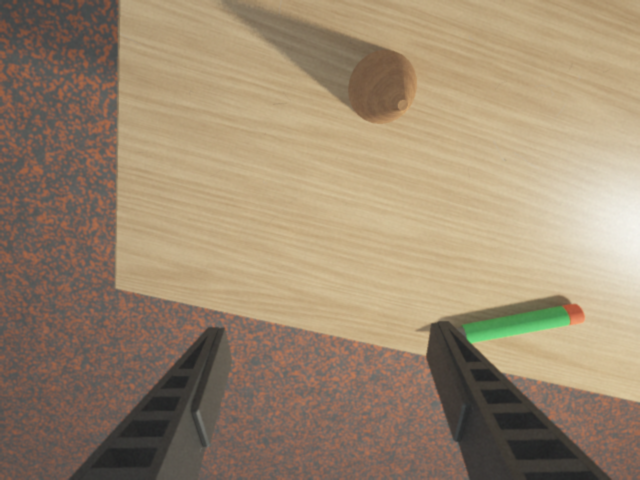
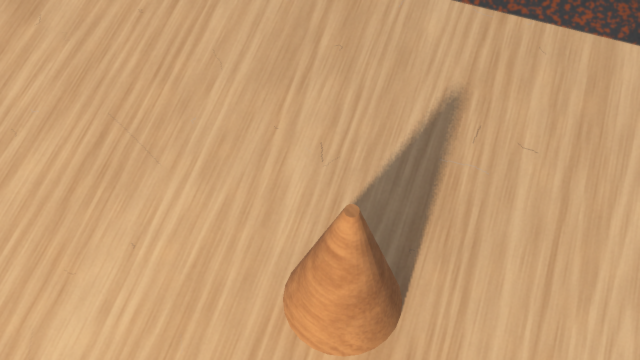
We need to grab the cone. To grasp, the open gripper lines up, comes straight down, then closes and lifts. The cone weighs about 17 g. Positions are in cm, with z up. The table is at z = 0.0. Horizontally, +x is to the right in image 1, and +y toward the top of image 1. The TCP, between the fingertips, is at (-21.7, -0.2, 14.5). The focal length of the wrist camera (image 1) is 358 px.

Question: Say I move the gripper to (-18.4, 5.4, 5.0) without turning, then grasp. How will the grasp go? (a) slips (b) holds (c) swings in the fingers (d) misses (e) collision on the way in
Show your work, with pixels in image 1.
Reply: Open fingertips: (326, 110) and (460, 106)
Their height above the table: 5.0 cm
Way in: clear.
The fingers overlap it by 1.0 cm from their tips.
Width at the pads: 1.0 cm
Once gripped, the pads press on it about 15° from head-on.
Weight: about 17 g
Center of mass: (387, 92), 0.0 cm horizontally from the middle of where it's gripped
The pads can hold that.
Answer: b

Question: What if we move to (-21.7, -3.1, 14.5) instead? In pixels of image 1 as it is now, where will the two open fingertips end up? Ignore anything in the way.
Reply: (239, 402) and (415, 398)

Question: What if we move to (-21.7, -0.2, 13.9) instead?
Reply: (233, 331) and (423, 326)

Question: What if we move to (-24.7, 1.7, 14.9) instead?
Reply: (113, 305) and (336, 300)

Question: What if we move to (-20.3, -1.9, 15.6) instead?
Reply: (273, 409) and (473, 404)

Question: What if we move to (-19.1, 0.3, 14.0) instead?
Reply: (310, 320) and (506, 315)

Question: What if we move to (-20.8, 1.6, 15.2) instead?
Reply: (248, 316) and (475, 310)

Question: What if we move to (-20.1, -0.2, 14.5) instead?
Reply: (278, 344) and (477, 339)
